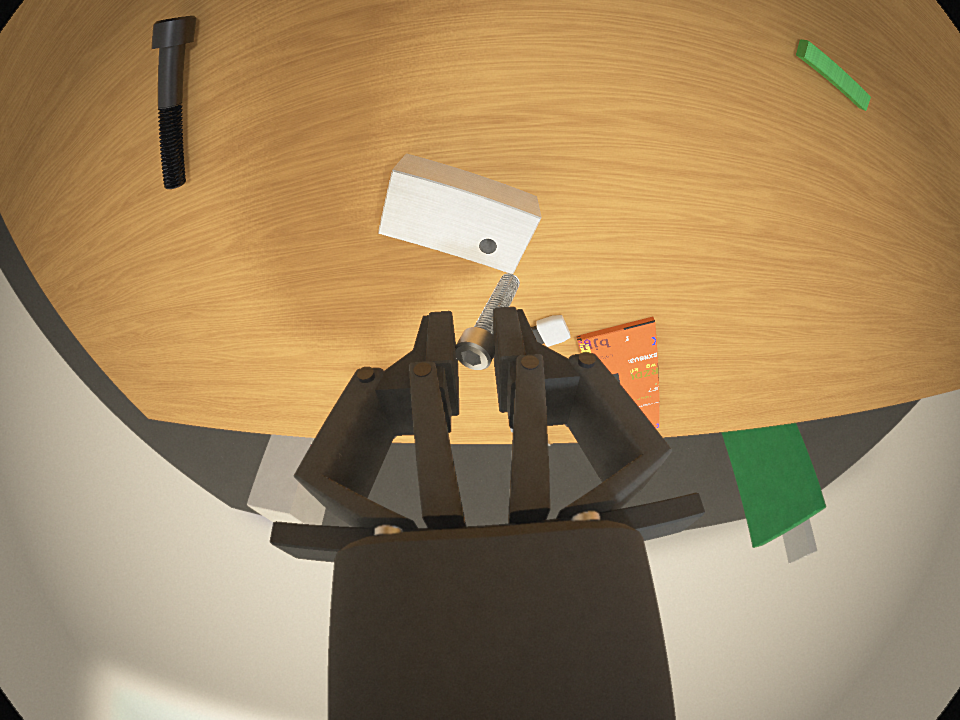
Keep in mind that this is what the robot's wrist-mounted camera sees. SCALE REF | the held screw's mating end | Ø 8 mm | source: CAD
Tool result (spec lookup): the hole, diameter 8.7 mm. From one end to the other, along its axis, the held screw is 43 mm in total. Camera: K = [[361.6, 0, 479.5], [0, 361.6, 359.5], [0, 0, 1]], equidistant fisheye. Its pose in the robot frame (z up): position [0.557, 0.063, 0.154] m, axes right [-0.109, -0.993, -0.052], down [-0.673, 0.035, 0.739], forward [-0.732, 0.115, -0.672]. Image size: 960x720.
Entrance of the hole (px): [487, 246]
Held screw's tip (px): [510, 281]
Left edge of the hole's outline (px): [478, 246]
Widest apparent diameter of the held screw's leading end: 20 px
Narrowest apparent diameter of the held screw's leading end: 15 px
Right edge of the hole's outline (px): [496, 246]
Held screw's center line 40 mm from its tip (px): [474, 352]
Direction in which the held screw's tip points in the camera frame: [0.34, -0.71, 0.62]
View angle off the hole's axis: 29.7 degrees
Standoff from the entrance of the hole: 37.3 mm
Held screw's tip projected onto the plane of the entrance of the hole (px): [509, 236]
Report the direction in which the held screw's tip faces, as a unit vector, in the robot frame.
[-0.01, -0.29, -0.96]
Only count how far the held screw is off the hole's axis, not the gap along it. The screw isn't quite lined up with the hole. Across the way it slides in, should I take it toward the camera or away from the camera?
away
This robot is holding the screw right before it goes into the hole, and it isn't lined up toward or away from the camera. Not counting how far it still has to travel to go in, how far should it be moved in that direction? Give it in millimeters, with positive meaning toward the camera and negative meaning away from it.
-5.9 mm
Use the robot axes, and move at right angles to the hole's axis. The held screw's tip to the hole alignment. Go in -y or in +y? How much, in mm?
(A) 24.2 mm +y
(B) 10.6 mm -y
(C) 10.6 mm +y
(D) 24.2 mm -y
C
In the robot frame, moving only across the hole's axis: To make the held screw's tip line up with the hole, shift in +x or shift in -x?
-x
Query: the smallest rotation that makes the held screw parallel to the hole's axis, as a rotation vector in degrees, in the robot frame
[17, -1, 0]
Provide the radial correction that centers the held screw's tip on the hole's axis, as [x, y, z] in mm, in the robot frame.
[-4.8, 10.6, 0.0]
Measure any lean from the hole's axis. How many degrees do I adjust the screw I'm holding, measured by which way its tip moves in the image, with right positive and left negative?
-17.1°
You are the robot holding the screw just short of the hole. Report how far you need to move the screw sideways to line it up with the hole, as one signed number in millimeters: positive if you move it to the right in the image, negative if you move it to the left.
-10.1 mm
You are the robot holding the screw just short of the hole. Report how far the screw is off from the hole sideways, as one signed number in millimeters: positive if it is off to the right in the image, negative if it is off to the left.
+10.1 mm
